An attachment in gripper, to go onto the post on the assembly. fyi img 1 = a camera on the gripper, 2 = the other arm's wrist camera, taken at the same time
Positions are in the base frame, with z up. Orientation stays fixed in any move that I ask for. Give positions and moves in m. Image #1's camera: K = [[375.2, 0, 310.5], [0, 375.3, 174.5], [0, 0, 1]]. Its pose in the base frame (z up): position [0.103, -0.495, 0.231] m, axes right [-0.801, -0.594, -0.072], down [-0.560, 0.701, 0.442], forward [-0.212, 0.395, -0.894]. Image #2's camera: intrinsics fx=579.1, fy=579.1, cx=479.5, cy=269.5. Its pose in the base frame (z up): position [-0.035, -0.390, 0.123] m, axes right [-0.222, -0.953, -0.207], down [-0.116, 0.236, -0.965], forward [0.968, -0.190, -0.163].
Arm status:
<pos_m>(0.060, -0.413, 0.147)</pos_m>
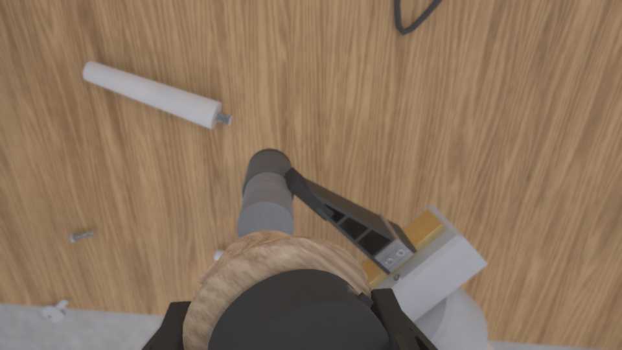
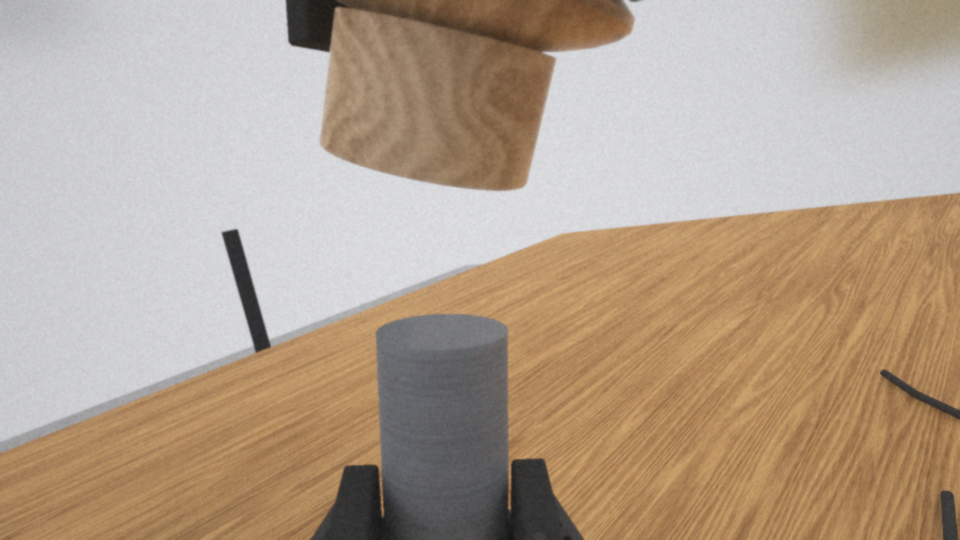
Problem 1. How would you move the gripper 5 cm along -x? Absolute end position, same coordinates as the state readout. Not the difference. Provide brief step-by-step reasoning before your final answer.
Now at (0.060, -0.413, 0.147)
Move by (-0.050, 0.000, 0.000)
x: 0.060 - 0.050 = 0.010
y: -0.413 + 0.000 = -0.413
z: 0.147 + 0.000 = 0.147
Answer: (0.010, -0.413, 0.147)
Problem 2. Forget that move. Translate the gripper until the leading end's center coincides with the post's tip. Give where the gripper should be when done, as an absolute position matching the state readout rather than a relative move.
(0.063, -0.410, 0.116)
